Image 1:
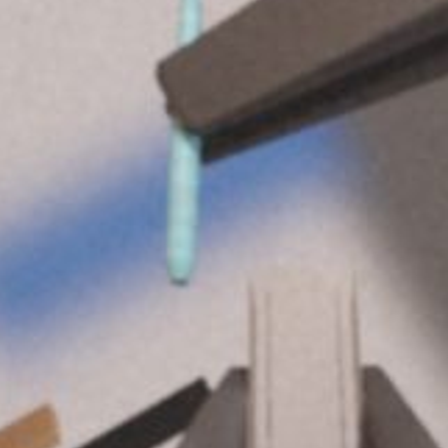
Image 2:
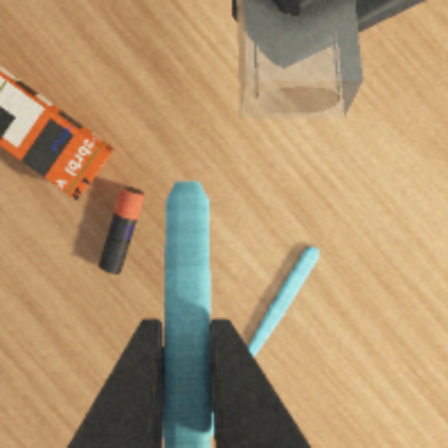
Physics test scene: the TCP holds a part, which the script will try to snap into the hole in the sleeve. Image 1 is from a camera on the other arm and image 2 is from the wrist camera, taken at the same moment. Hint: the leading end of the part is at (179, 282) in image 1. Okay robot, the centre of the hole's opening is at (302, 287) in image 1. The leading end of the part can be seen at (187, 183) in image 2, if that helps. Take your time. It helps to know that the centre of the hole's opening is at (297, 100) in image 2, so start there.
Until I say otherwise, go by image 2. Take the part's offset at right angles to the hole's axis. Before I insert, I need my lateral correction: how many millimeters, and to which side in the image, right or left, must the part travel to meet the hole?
22 mm, right
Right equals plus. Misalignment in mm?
-22 mm
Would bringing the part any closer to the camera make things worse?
No
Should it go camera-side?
Yes.
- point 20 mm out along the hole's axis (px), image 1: (299, 177)
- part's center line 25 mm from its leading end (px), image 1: (184, 164)
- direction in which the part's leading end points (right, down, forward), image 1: [-0.01, 0.88, -0.47]
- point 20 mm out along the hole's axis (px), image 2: (304, 205)
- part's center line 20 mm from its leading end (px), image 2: (187, 278)
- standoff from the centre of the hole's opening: 8 mm
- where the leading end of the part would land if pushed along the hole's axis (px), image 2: (187, 146)
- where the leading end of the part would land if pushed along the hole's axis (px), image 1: (177, 325)
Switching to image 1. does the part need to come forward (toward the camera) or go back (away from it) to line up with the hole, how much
forward, 22 mm
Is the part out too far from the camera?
Yes
